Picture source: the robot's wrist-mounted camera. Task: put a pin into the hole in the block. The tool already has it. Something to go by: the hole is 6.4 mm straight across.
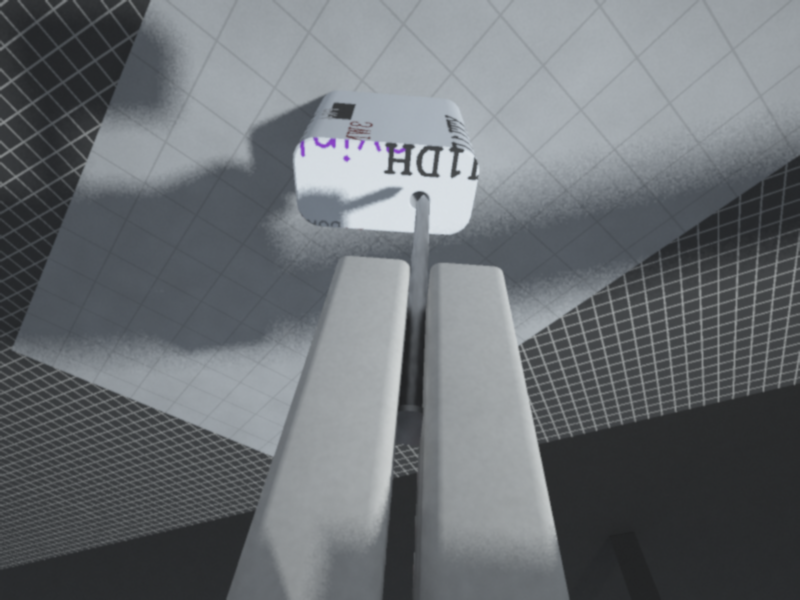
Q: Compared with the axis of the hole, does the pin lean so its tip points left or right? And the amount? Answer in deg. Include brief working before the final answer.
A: Tip at [423, 195]
50 mm back along its center line: [416, 307]
If it were straight, that would be at [432, 309]
The difference has a component of 15.8 px left
At about 5.12 px/mm, that's 15.8 / 5.12 = 3.1 mm
Its rear end leans asin(3.1 / 50) = 4° that way, so its tip points right
=> Right, 4 deg

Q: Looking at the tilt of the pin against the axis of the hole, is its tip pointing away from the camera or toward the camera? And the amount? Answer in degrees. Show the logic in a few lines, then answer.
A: If it were straight, the pin would be seen about 26° from end-on
It's seen about 25° from end-on
Its rear end leans 26 - 25 = 1° toward the camera, so its tip points away from the camera
=> Away, 1 deg

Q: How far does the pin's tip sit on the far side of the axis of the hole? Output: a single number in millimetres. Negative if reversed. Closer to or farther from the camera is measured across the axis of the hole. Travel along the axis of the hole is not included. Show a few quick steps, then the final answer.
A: Tip at [423, 195], hole at [419, 200]
Gap along the axis ≈ 10.9 mm
Pushed straight in, it lands at [422, 180]
Its miss has a component of 20.5 px toward the camera
Scale that way ≈ 3.0 px/mm
Offset = 20.5 / 3.0 = 6.8 mm
=> -6.8
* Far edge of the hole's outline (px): [420, 210]
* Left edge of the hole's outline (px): [409, 201]
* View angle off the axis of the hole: 26 deg
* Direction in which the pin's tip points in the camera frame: [0.07, -0.62, 0.78]
